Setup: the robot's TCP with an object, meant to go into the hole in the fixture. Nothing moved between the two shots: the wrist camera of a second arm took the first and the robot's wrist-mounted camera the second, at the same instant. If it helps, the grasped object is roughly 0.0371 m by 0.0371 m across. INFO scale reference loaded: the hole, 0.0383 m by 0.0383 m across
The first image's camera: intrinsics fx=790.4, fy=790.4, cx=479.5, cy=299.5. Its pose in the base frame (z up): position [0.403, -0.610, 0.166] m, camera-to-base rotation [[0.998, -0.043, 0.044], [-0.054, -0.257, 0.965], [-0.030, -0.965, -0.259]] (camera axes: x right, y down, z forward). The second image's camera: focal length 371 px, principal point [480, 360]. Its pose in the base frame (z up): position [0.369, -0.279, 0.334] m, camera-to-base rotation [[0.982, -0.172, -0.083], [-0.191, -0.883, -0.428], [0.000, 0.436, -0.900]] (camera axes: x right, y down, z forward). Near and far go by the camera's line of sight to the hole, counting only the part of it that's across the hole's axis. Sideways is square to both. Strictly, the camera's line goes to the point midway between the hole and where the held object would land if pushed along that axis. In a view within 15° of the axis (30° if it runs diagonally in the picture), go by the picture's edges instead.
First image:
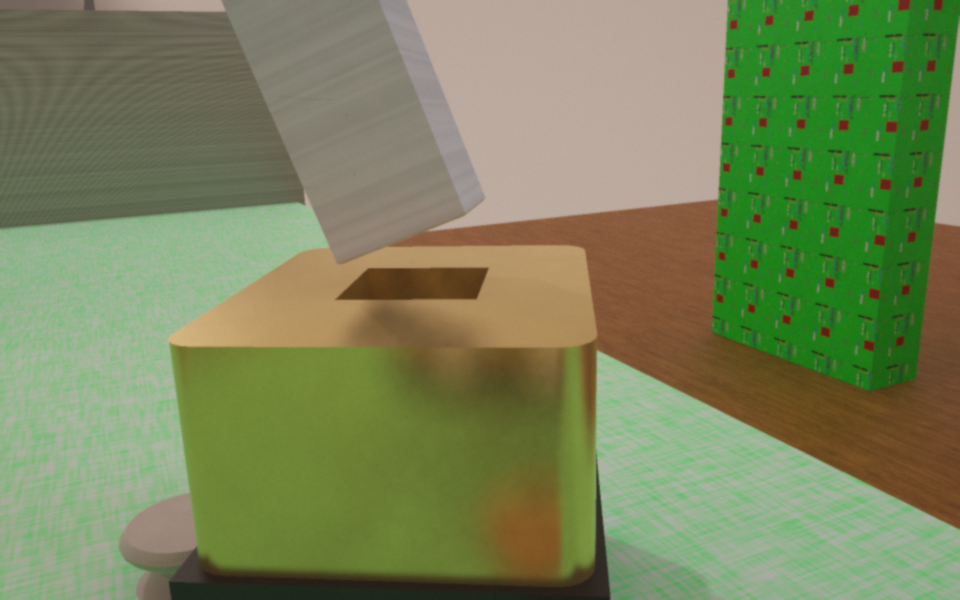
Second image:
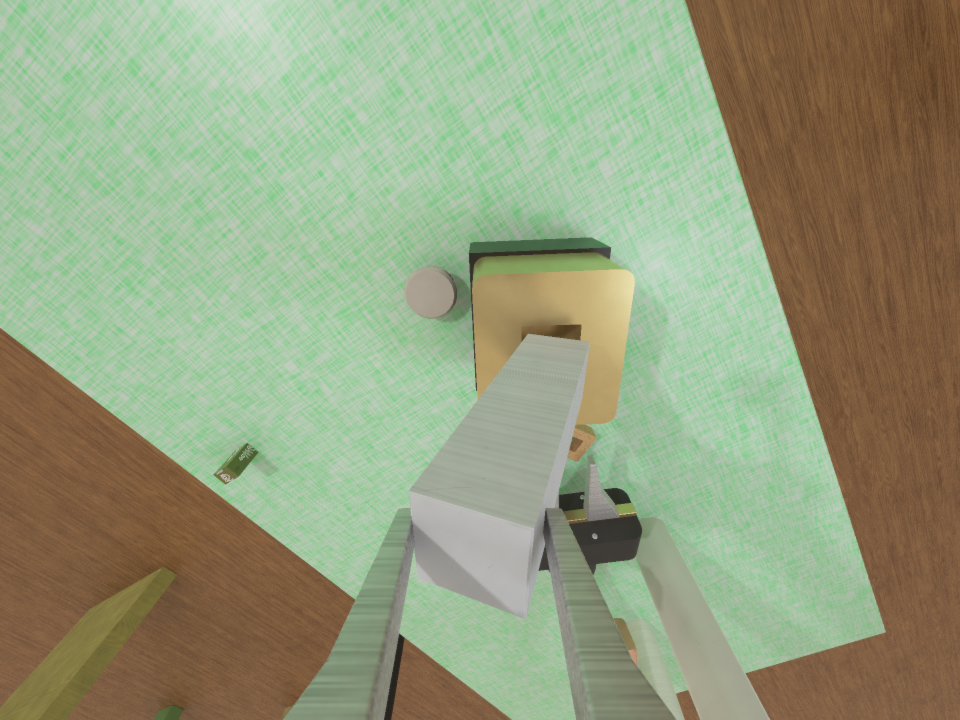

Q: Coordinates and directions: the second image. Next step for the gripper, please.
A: Tilt the object's tail end 18.1 degrees right and 10.5 degrees farther from the camera, pivoting on its tip. Roll it 2.3 degrees counterclockwise, as seen from its tail end. Move the object 1.7 mm closer to the camera. Then slide it straight in.
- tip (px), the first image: [416, 230]
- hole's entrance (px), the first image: [417, 282]
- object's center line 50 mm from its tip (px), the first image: [345, 59]
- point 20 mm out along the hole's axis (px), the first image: [413, 213]
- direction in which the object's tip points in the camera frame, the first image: [0.37, 0.91, 0.16]
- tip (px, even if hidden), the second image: [555, 365]
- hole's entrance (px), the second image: [550, 352]
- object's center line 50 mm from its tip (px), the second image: [538, 403]
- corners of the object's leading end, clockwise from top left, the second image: [529, 334], [588, 342], [581, 395], [526, 385]
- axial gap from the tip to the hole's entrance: 15.3 mm
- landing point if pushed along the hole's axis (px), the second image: [551, 354]
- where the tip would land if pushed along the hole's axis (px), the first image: [419, 283]
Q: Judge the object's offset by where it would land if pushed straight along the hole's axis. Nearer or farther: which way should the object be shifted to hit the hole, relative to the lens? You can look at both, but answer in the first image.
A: Farther
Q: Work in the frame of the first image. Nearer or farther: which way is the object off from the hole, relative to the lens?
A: Nearer
